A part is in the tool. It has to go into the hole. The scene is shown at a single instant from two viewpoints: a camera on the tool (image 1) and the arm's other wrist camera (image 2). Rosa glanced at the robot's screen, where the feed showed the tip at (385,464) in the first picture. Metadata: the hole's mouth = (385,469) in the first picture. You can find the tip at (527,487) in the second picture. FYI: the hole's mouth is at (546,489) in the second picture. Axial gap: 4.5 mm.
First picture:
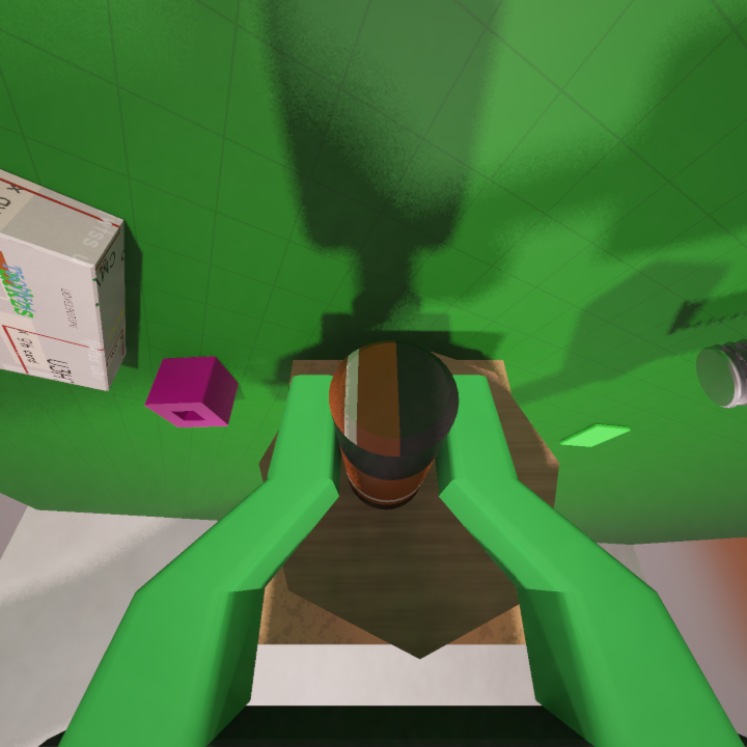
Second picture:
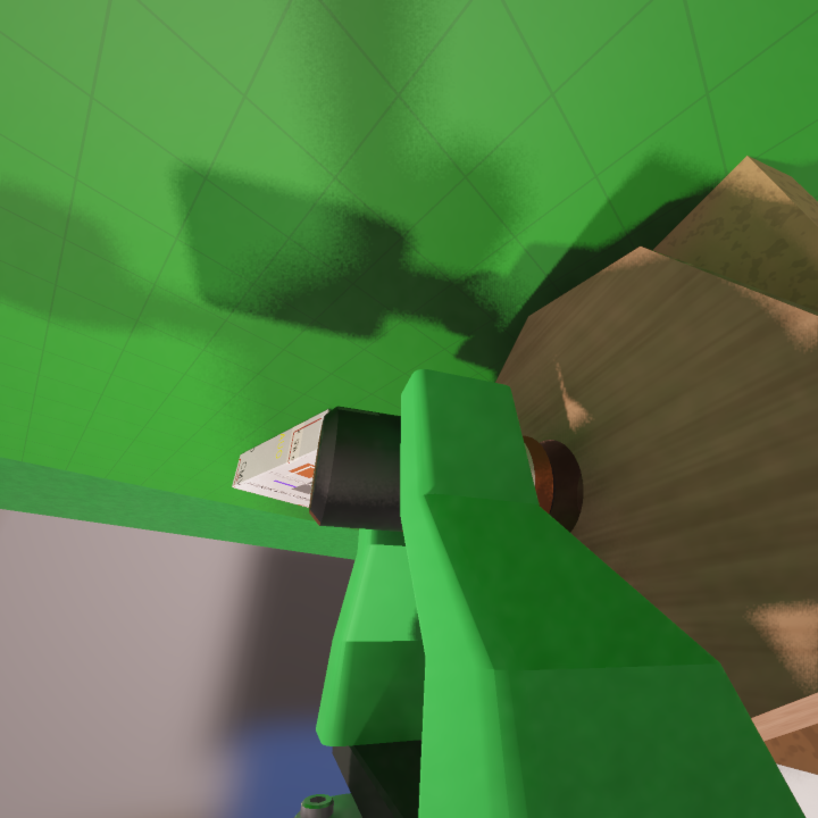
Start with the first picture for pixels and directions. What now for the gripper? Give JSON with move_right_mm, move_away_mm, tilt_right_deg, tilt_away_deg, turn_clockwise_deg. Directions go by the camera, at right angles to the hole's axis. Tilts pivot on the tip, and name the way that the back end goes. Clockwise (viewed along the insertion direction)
{"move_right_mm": 0.0, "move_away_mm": 0.0, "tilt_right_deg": 0, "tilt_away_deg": 0, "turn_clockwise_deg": 0}
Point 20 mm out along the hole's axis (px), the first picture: (387,445)
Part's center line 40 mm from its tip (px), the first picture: (393,398)
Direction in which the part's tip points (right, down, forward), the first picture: [0.00, 0.52, 0.85]
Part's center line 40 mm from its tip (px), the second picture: (338,465)
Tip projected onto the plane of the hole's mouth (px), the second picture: (546,489)
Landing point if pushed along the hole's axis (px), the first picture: (385,469)
